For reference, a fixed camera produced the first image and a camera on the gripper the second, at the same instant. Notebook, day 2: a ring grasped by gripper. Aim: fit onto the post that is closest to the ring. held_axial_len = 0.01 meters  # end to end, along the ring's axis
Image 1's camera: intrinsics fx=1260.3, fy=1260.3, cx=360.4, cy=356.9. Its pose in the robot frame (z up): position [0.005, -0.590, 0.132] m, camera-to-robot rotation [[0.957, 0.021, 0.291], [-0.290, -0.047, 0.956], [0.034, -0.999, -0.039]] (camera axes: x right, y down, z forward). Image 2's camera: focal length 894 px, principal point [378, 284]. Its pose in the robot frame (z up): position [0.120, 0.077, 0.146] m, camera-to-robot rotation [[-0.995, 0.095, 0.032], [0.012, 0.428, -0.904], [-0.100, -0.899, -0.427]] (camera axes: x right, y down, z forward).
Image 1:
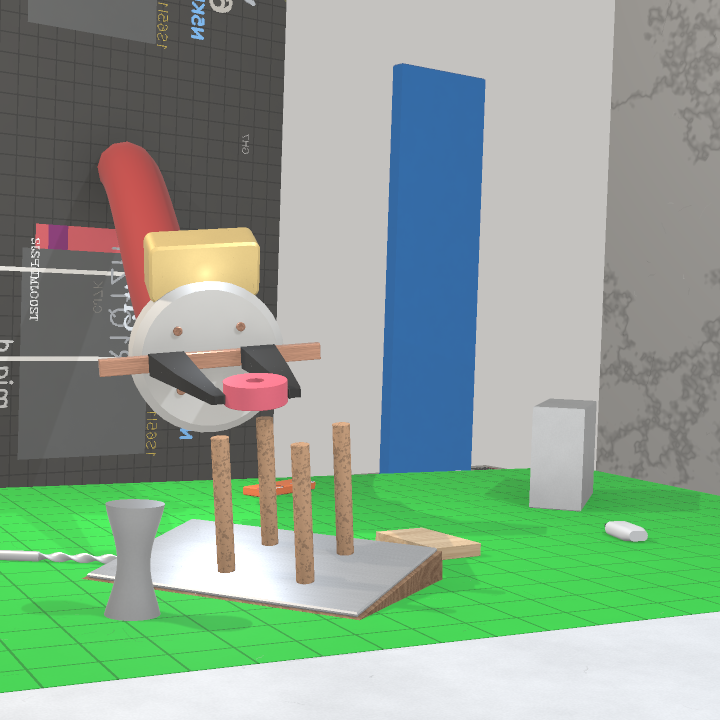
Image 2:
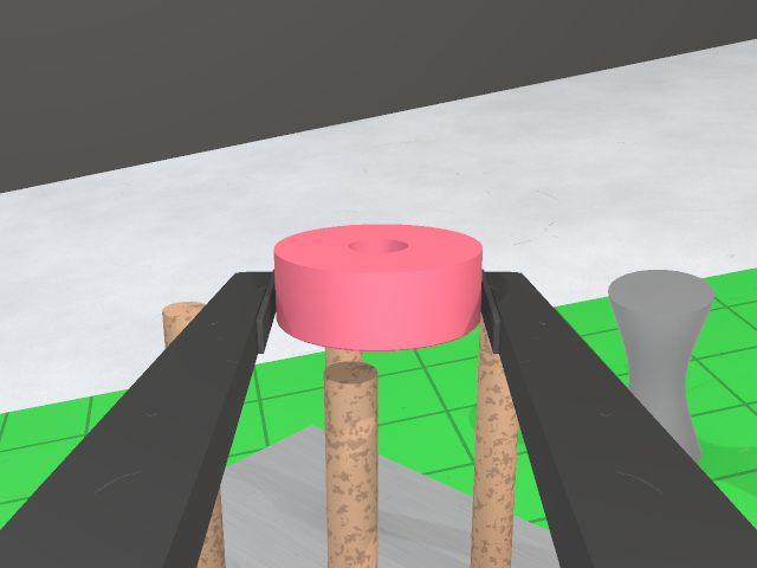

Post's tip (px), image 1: [264, 418]
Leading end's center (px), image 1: [255, 402]
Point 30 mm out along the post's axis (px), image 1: [261, 352]
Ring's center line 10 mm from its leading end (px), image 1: [255, 381]
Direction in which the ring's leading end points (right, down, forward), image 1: [0.01, 0.97, 0.22]
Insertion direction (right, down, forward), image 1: [0.03, 0.98, 0.17]
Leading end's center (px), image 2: [378, 317]
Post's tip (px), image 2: [350, 372]
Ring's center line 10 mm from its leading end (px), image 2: [378, 248]
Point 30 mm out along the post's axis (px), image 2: [348, 164]
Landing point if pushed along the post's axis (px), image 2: [378, 367]
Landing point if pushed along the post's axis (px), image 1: [256, 419]
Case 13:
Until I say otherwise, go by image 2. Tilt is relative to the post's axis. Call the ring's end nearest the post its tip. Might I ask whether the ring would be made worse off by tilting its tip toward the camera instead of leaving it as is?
Yes
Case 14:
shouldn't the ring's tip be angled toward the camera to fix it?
no
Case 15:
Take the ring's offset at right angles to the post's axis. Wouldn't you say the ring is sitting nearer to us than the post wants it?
No
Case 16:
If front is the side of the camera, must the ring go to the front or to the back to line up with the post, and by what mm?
To the front, 1.7 mm.
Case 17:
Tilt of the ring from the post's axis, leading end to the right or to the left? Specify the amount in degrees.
0°
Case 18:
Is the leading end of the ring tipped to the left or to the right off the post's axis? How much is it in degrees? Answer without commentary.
0°
